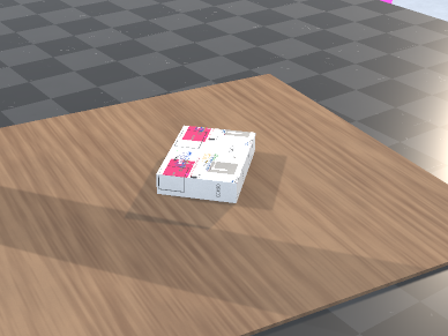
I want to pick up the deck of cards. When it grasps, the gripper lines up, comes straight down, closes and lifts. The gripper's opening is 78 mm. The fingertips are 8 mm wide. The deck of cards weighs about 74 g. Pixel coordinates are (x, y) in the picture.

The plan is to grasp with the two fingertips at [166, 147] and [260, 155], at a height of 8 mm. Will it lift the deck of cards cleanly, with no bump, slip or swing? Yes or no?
Yes
